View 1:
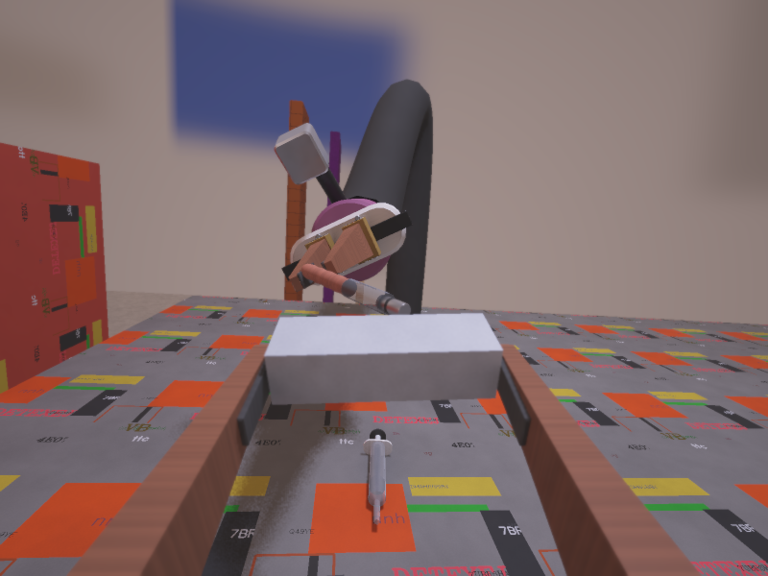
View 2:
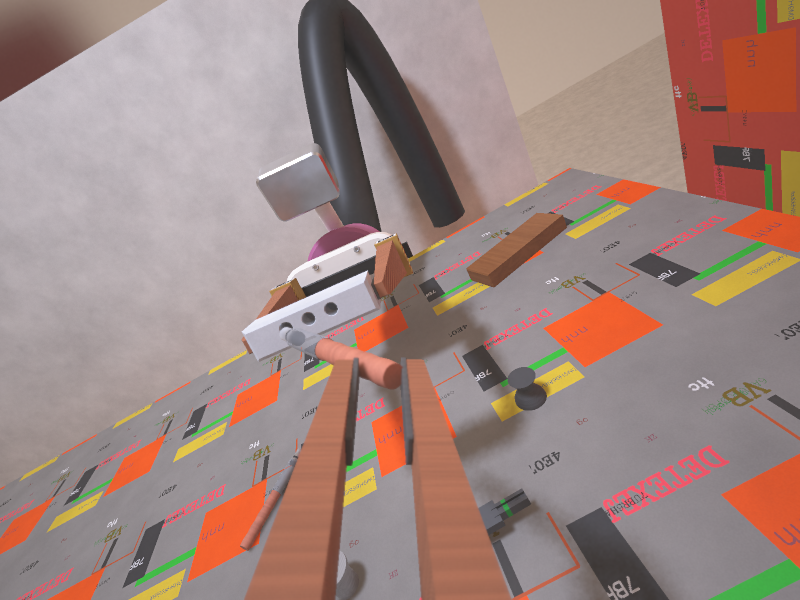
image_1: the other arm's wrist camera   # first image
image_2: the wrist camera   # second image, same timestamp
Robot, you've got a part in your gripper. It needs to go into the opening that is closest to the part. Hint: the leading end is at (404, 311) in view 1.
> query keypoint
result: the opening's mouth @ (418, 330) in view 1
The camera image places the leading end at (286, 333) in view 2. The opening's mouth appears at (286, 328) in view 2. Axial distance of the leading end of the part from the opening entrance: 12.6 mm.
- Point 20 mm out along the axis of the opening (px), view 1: (411, 301)
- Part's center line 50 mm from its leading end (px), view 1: (335, 282)
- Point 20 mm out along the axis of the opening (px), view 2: (274, 342)
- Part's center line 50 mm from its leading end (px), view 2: (342, 356)
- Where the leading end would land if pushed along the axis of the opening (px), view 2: (292, 325)
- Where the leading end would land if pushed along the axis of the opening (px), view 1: (408, 330)
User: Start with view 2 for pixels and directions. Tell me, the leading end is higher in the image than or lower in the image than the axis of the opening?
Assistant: Higher
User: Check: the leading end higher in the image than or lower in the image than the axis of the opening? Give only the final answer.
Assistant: Higher
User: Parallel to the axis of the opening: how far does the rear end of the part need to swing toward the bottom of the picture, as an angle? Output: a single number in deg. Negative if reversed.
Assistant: 5
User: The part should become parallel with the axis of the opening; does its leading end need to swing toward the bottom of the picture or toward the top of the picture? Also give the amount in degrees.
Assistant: Up, 5°
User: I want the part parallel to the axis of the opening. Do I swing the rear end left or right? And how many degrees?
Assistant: Left, 34°
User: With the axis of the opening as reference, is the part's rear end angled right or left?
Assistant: Right
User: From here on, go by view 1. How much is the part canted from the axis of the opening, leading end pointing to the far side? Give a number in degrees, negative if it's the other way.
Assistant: -2
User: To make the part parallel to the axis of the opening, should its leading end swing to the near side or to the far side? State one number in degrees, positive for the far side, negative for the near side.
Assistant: 2
